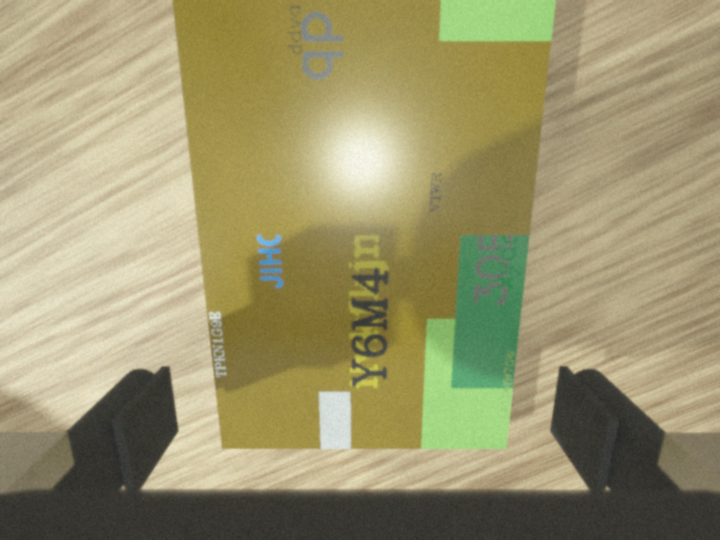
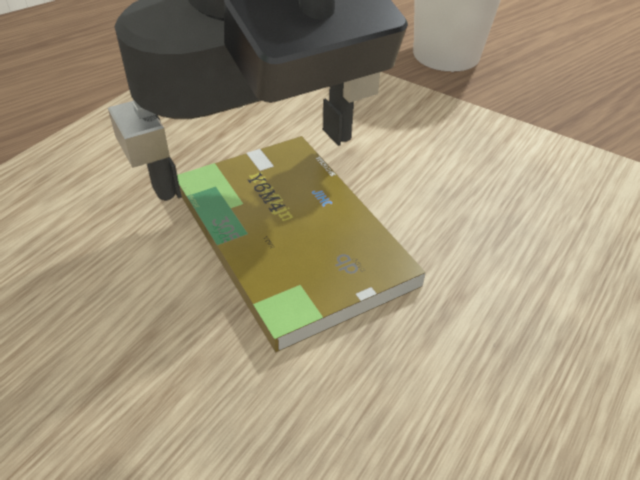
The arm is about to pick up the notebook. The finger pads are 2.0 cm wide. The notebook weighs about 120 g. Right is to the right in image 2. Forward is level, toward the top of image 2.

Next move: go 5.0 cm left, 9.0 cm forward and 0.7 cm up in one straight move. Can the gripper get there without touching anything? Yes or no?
Yes
